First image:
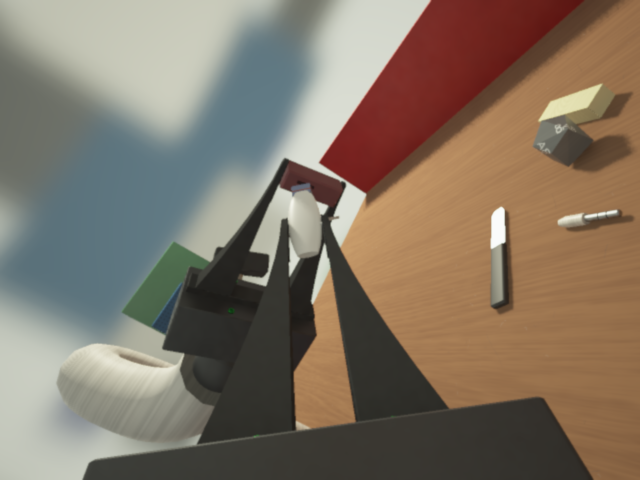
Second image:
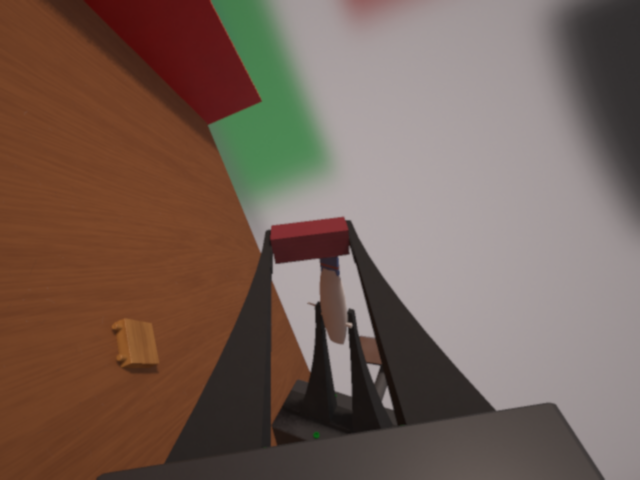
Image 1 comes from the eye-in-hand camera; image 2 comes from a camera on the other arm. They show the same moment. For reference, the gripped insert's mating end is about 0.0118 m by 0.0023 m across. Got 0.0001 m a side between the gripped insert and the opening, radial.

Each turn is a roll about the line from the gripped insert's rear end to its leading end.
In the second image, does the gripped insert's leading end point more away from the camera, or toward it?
toward

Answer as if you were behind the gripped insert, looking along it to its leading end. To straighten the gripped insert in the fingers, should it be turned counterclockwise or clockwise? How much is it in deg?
6.8 degrees clockwise

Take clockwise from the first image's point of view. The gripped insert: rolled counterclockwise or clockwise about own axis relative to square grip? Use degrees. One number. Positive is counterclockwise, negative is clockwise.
6.8

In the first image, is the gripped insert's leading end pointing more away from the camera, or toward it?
away
